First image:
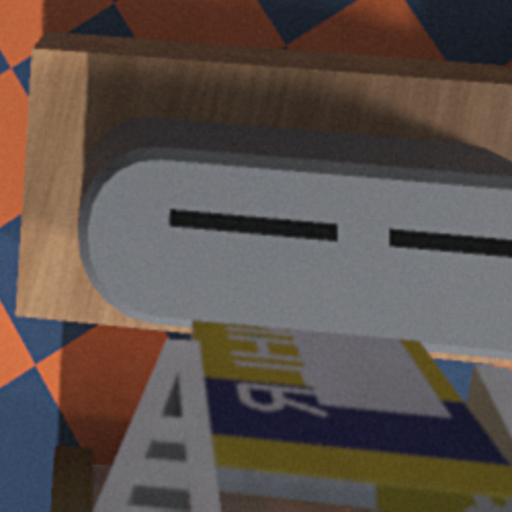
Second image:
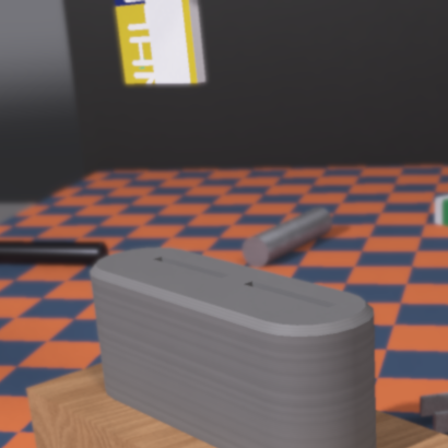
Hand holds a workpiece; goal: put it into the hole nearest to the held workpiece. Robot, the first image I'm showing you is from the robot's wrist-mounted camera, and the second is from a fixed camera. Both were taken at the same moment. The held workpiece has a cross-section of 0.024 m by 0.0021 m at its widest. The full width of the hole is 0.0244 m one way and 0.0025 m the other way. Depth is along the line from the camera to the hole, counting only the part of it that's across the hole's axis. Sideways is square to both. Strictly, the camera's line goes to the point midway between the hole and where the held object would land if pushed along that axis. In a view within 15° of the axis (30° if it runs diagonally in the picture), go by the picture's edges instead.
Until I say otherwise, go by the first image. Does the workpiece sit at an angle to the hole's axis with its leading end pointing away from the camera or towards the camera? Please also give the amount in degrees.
away, 1.0°
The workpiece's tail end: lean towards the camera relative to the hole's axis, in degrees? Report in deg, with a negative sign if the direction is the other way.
+1.0
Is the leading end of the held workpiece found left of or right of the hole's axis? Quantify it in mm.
left, 1.2 mm
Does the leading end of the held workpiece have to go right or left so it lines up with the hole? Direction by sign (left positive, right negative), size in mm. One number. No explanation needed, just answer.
-1.2
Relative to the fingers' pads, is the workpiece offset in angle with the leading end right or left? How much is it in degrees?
right, 2.1°
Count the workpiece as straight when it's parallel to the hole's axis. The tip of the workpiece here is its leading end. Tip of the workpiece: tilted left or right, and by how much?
Right by 1.9°
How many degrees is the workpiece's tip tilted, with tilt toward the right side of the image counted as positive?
1.9°
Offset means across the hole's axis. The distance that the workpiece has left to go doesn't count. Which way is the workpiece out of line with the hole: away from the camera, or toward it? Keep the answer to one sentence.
It is out of line away from the camera.
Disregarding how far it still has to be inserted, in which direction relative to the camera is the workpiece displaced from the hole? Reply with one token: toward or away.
away
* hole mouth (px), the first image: (252, 225)
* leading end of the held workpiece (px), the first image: (304, 340)
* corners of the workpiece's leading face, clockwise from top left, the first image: (191, 319), (419, 340), (419, 361), (191, 340)
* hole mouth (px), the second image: (190, 266)
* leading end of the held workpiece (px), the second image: (164, 83)
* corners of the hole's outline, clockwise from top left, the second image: (152, 259), (161, 256), (229, 275), (220, 278)
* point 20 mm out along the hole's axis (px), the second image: (181, 175)
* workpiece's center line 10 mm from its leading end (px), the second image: (158, 31)
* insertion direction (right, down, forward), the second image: [0.06, 0.92, 0.39]
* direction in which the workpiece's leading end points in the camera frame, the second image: [0.08, 0.93, 0.37]
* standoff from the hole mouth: 38.8 mm
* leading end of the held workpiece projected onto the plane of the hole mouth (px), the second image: (181, 269)
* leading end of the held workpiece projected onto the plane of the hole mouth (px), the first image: (251, 240)
